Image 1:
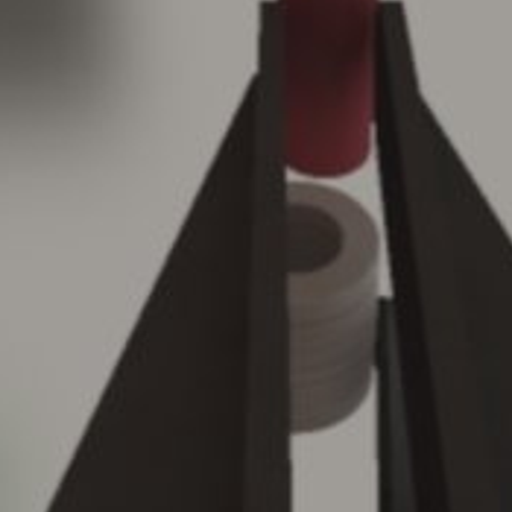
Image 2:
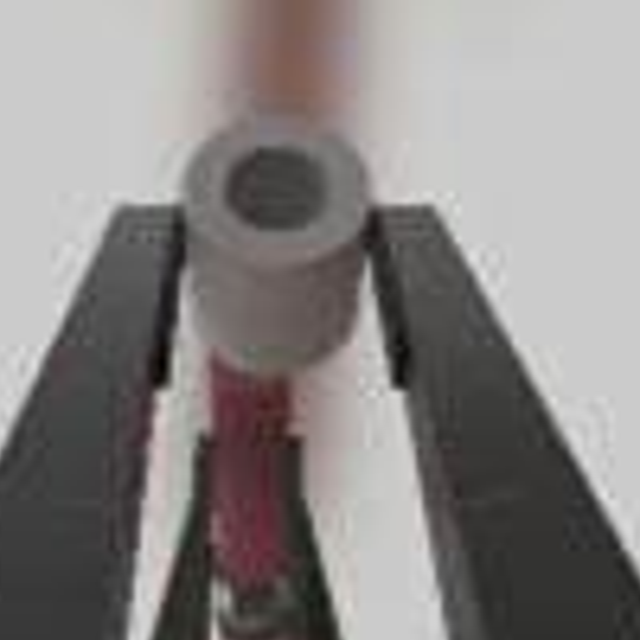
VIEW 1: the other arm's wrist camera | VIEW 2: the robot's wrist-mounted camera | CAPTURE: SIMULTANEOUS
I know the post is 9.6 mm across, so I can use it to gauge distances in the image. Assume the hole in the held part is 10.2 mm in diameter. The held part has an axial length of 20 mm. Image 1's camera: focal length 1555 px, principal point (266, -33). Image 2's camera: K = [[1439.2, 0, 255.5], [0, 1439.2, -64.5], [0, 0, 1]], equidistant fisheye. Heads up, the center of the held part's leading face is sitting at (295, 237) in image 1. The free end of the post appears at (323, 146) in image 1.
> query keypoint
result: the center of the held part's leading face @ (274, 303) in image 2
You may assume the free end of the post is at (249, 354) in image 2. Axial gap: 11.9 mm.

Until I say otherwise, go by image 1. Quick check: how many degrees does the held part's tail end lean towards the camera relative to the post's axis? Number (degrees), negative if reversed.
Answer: 0
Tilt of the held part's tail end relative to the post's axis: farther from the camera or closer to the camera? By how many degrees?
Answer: 0°
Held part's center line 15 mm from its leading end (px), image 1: (293, 336)
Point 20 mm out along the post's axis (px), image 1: (319, 286)
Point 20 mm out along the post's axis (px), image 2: (249, 253)
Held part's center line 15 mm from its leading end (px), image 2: (276, 220)
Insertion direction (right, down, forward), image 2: [0.00, 0.74, 0.68]
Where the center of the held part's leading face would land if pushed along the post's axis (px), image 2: (273, 360)
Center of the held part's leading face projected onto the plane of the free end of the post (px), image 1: (296, 151)
